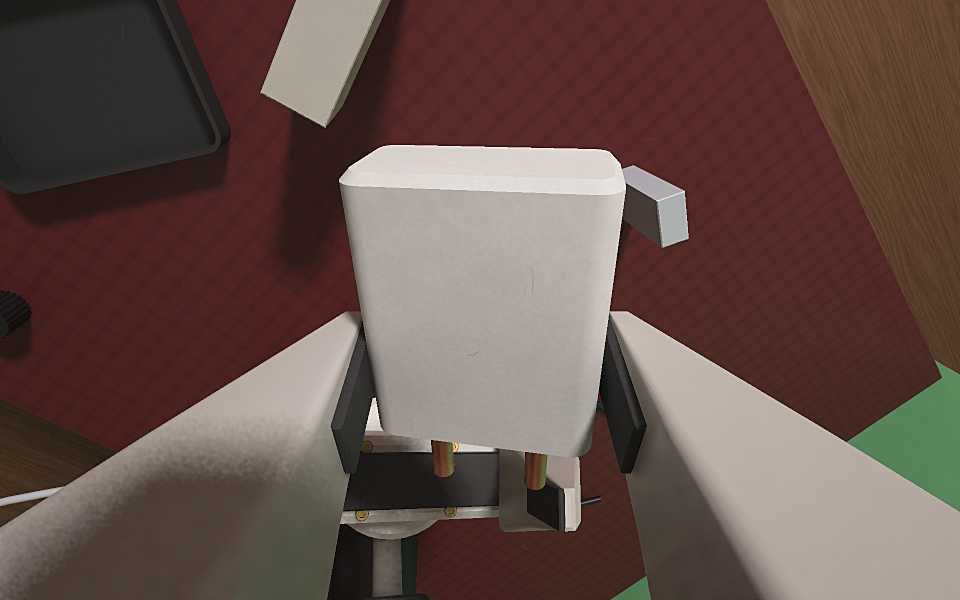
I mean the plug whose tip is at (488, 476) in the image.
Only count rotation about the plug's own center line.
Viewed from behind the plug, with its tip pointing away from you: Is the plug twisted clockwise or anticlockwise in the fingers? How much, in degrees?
Clockwise, 10°
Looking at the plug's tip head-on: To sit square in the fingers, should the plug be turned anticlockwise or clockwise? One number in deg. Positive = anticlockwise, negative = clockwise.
-10
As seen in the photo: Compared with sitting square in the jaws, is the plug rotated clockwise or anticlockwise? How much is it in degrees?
Clockwise, 10°
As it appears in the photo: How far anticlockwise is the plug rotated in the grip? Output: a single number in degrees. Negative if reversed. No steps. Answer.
-10
